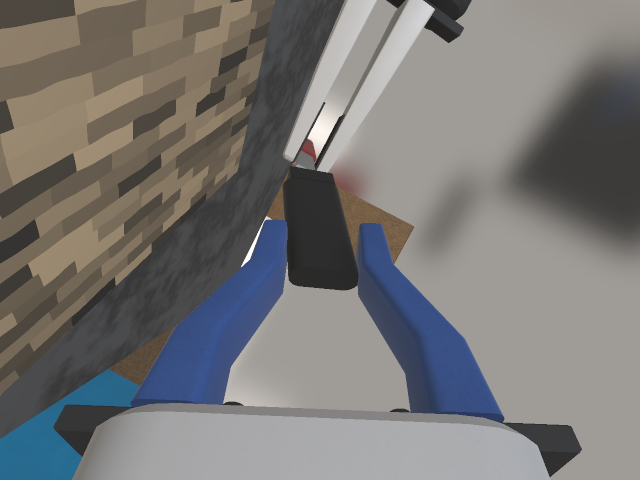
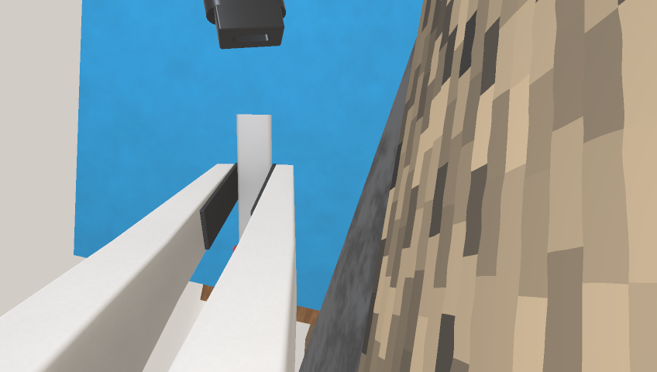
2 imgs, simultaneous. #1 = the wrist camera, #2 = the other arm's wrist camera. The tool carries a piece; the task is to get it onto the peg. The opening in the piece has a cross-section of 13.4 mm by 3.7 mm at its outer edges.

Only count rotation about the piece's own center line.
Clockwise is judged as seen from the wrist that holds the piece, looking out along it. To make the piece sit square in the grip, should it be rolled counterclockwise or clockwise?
counterclockwise

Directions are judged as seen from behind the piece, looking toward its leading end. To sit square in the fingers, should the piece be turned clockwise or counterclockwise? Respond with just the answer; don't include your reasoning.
counterclockwise
